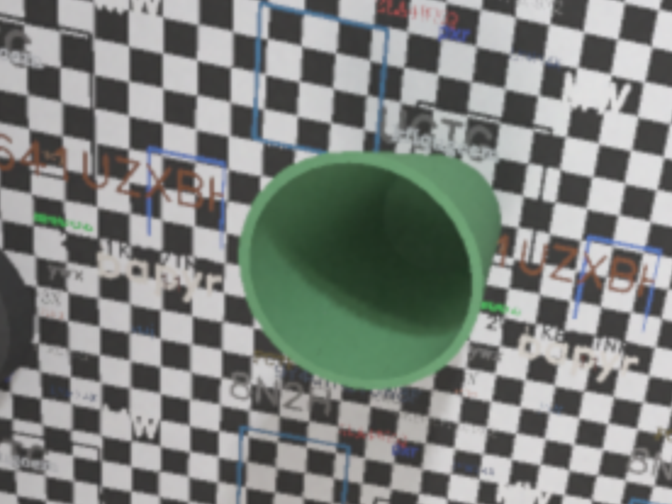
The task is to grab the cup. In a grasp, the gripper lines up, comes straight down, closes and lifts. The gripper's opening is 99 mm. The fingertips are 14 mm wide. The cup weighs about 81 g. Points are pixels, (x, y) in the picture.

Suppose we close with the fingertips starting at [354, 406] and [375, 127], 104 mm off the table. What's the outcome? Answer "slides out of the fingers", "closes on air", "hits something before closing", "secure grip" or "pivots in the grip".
secure grip
